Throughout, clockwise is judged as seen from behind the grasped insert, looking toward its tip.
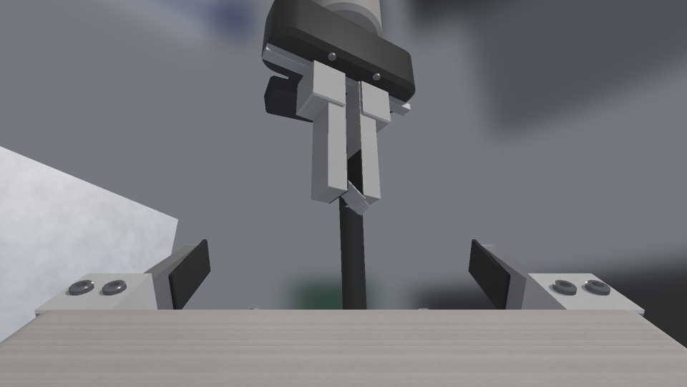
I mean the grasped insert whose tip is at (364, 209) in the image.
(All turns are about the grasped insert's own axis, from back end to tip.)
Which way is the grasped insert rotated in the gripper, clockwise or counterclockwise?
counterclockwise
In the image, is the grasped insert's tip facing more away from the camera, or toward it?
toward
